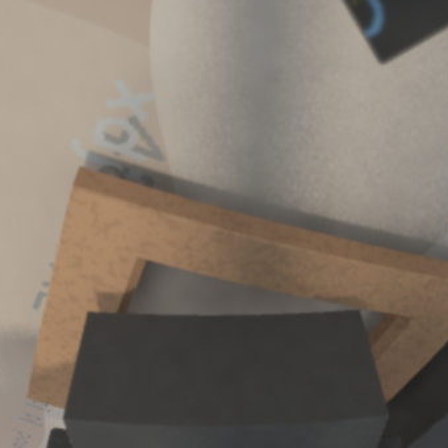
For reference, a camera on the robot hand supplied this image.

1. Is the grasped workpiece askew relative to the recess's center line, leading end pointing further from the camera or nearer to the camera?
further
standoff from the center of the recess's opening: 7 mm
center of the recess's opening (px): (234,370)
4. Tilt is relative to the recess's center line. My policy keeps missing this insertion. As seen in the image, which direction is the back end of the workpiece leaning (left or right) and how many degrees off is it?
Right, 2.3 degrees
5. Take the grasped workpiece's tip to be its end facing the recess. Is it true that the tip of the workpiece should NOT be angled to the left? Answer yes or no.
yes
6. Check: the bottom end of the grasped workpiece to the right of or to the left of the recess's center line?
left
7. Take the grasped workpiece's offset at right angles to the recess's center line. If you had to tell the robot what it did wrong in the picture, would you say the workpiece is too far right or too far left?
I'd say it's too far left.
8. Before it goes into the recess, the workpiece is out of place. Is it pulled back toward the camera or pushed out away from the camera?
Pulled back
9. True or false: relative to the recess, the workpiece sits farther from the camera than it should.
False
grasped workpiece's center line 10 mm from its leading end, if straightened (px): (221,434)
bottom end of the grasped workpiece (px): (222,392)
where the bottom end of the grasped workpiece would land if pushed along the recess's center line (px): (223,365)
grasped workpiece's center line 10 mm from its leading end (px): (223,432)
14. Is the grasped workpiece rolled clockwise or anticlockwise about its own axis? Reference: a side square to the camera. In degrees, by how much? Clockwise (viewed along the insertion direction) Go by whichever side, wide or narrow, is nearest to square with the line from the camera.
clockwise, 1.2°
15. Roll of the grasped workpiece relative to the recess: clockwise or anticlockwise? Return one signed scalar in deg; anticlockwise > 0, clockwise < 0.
+18.6
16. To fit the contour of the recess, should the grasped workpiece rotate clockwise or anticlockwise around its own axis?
clockwise
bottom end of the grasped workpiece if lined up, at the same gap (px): (233,398)
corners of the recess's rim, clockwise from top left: (145,266), (401,321), (295,436), (93,397)
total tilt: 5.9°
